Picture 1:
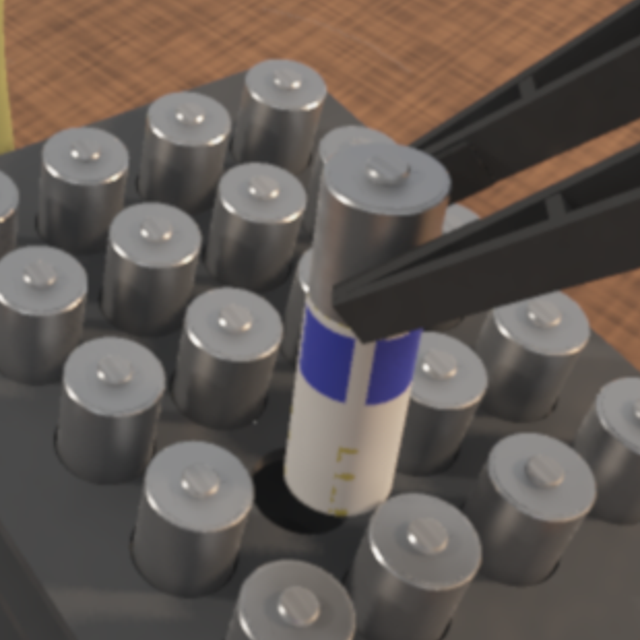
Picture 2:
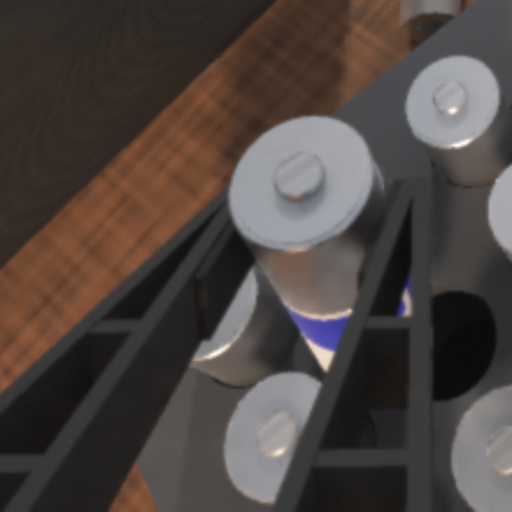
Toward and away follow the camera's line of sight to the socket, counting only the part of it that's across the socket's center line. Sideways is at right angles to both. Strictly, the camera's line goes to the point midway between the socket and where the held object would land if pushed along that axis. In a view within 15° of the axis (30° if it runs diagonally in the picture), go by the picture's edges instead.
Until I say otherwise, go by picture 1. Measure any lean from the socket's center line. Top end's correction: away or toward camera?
toward

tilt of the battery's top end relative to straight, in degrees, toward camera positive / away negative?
-5.4°

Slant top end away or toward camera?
toward

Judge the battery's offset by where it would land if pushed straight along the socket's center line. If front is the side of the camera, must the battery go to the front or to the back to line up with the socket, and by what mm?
To the back, 4.7 mm.

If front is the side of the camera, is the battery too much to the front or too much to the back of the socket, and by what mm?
Too much to the front, 4.7 mm.

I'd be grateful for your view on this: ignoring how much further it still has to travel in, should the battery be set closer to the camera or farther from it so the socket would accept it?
farther

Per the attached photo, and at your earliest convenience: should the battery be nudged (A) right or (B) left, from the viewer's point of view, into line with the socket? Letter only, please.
B

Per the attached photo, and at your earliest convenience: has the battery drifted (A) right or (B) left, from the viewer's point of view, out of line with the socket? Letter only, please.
A

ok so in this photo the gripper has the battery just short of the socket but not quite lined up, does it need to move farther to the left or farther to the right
farther to the left

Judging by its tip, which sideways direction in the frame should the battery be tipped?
Left

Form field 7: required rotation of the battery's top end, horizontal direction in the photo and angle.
Right, 7.1°
